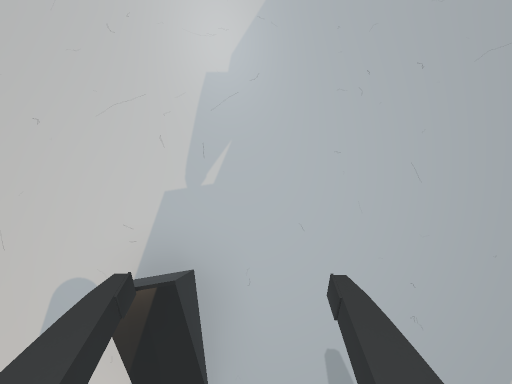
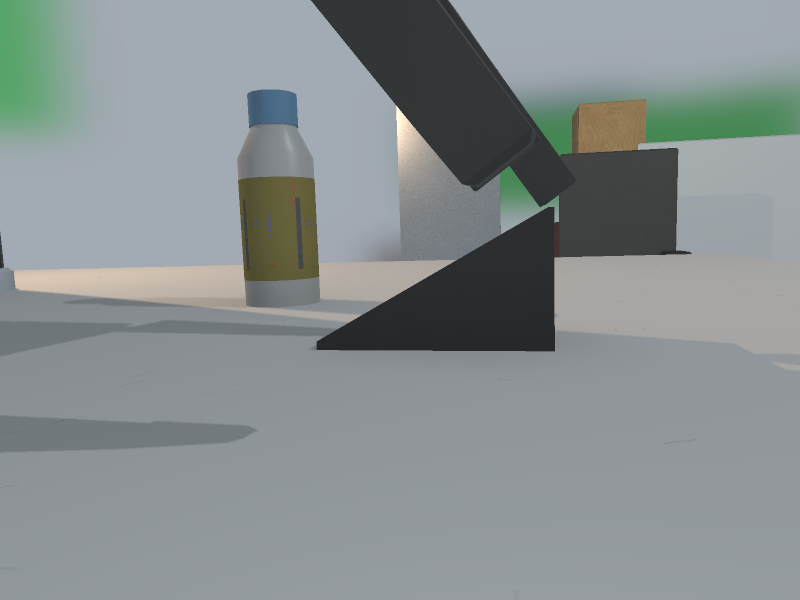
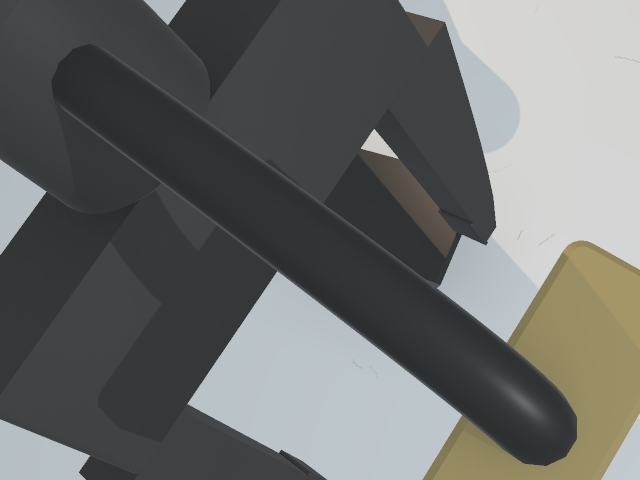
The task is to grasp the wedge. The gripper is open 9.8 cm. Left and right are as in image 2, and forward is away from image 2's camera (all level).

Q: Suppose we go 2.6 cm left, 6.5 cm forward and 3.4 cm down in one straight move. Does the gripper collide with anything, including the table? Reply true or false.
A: true
